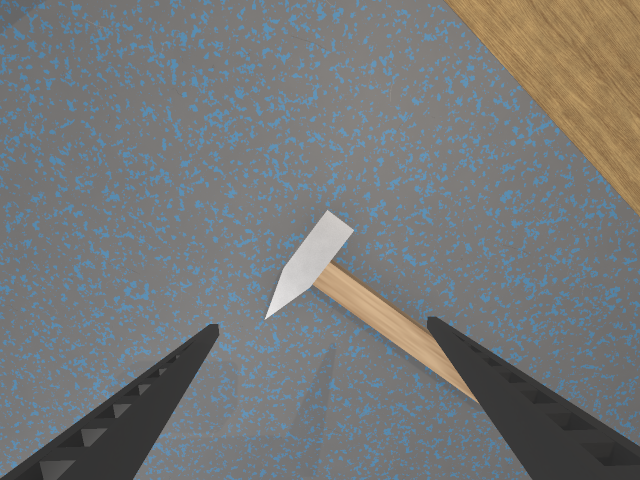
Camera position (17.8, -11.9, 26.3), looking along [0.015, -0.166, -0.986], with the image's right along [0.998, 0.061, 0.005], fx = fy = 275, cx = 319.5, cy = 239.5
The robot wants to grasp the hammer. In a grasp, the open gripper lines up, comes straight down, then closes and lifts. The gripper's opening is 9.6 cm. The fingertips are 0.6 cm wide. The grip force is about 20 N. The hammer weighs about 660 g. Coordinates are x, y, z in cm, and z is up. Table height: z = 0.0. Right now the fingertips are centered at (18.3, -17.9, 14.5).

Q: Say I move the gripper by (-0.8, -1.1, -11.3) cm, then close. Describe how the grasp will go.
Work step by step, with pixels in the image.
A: Open fingertips: (255, 277) and (365, 273)
Their height above the table: 3.1 cm
Way in: clear.
Between the pads: nothing. They close 0.2 cm short of it.
Answer: The fingers miss it, and close on air.

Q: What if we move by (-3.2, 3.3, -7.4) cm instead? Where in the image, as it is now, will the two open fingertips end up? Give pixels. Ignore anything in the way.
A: (210, 232) and (346, 228)

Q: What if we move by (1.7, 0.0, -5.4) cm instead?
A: (274, 290) and (420, 285)

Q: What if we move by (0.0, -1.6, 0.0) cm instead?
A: (218, 361) and (422, 354)

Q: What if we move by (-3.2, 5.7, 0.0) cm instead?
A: (144, 200) and (370, 192)

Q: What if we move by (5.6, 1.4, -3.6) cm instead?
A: (337, 282) and (501, 276)

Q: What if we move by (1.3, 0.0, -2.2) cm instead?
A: (256, 311) and (435, 305)

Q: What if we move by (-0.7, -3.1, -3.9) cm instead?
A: (230, 345) and (385, 339)

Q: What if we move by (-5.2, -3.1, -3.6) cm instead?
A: (153, 343) and (311, 338)
